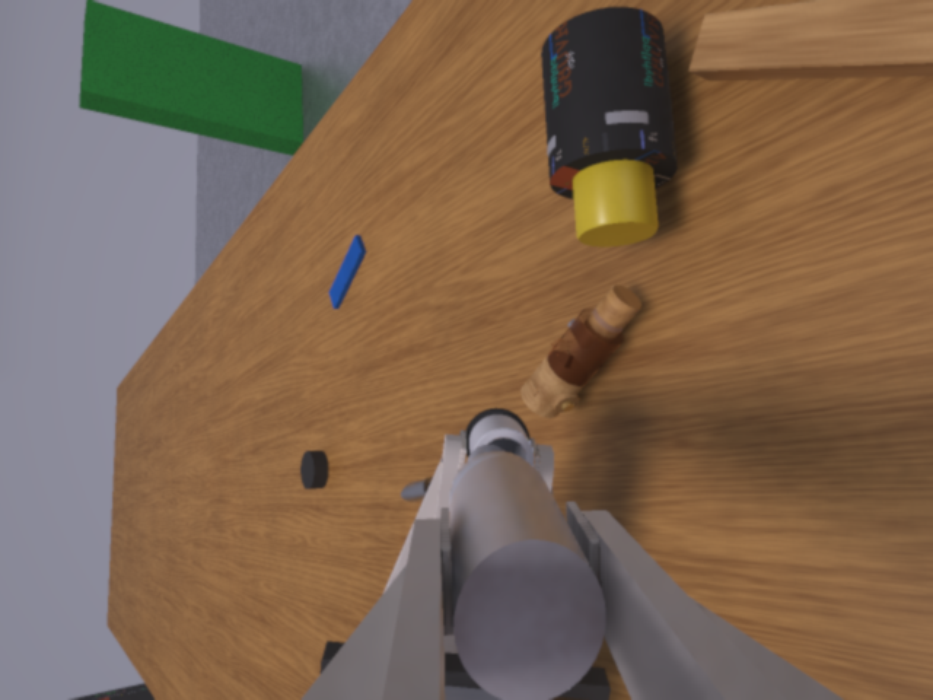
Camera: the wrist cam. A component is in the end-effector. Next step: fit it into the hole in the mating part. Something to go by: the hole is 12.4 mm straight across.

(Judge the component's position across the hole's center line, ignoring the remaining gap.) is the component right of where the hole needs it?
no
